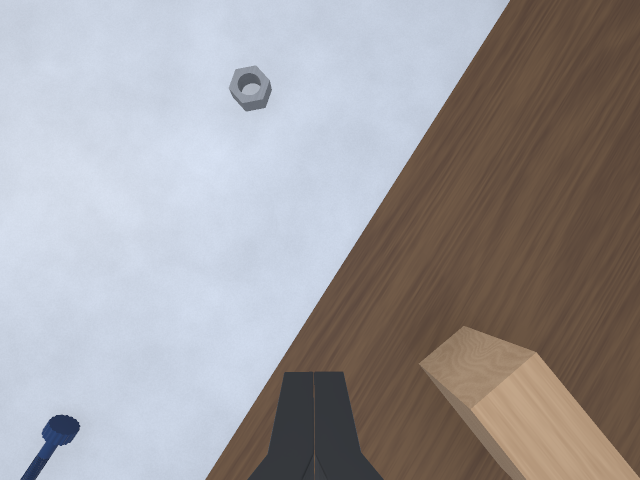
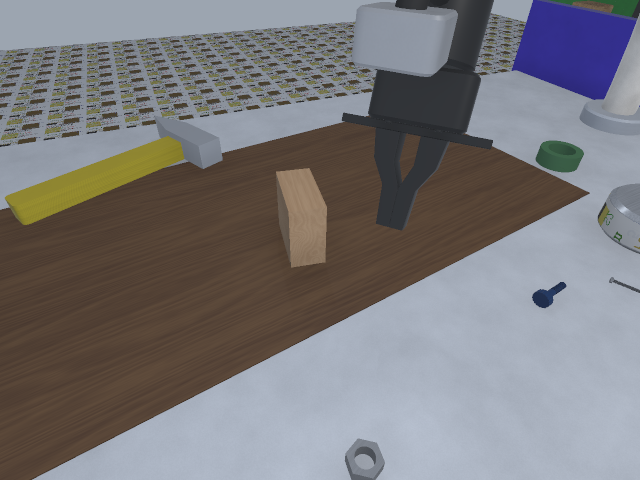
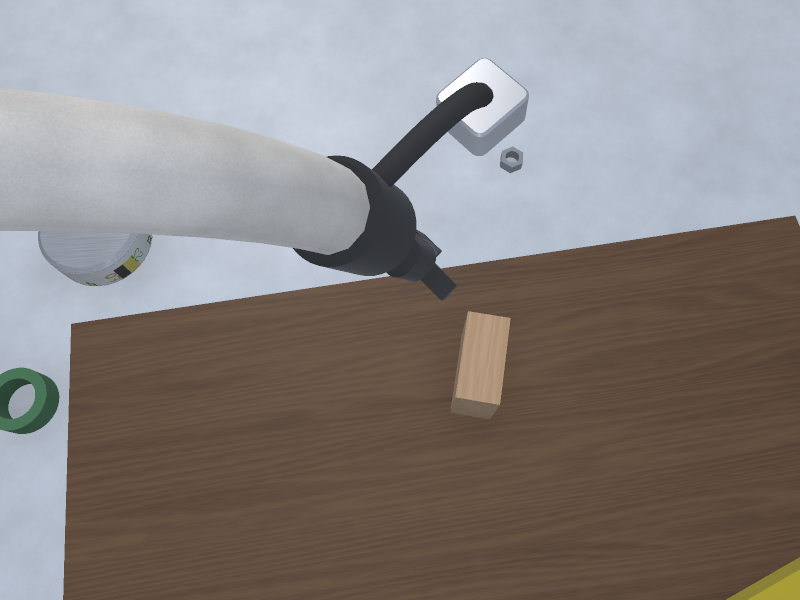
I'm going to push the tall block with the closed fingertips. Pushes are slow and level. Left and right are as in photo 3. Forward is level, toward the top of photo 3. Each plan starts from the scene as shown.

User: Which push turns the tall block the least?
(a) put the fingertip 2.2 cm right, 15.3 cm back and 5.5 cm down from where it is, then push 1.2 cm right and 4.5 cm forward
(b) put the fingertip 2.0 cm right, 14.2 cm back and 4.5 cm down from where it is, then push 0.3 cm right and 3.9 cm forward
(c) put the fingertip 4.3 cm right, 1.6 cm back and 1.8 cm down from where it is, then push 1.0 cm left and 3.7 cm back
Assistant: (a)

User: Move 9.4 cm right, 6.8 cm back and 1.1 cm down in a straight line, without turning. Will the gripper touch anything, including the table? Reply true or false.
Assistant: true
